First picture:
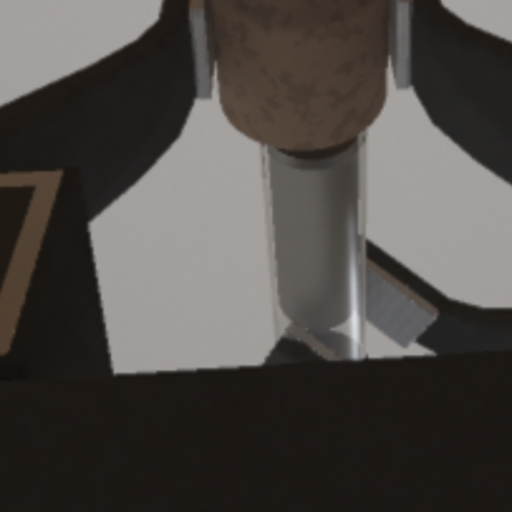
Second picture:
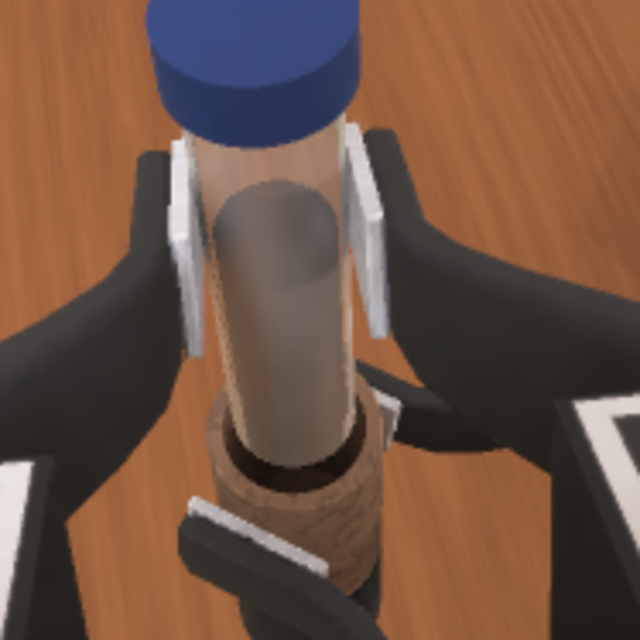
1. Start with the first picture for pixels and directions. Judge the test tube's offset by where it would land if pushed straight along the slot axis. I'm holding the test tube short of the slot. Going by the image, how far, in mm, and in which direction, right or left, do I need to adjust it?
1.0 mm, left

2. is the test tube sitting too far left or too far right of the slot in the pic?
too far right

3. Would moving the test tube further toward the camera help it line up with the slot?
No
